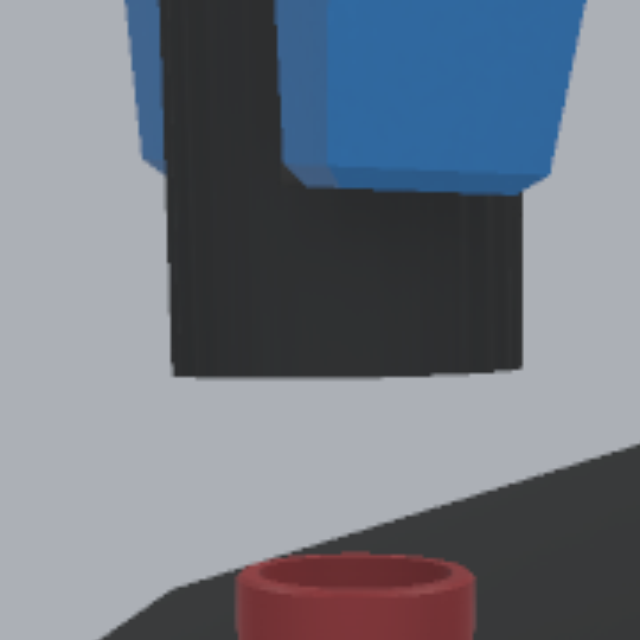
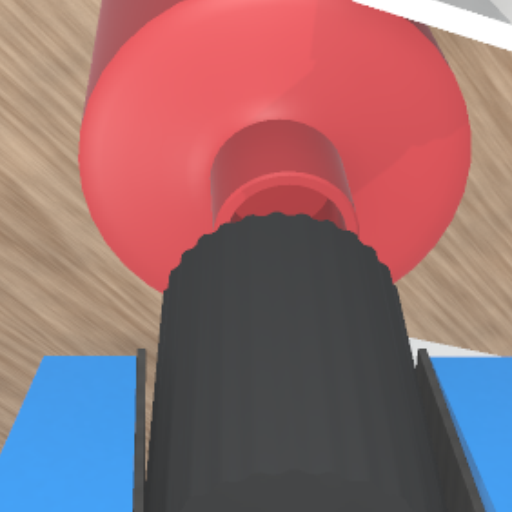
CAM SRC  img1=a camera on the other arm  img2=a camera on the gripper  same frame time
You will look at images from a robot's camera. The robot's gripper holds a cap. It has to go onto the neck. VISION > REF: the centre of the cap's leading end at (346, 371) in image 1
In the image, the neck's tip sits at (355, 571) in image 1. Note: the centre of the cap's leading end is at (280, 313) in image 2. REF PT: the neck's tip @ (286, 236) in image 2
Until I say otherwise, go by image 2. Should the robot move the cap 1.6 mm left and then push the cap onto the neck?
Not yet. That move goes the wrong way. Tilt the cap's back end 3° right, pivoting on its leading end. Move the cap 1.6 mm right. Then guide it straight on.
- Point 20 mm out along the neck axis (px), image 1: (355, 207)
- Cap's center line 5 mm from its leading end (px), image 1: (345, 280)
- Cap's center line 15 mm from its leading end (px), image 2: (288, 451)
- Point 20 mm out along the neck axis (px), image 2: (311, 390)
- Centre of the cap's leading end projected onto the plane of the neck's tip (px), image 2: (269, 235)
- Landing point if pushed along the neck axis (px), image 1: (347, 567)
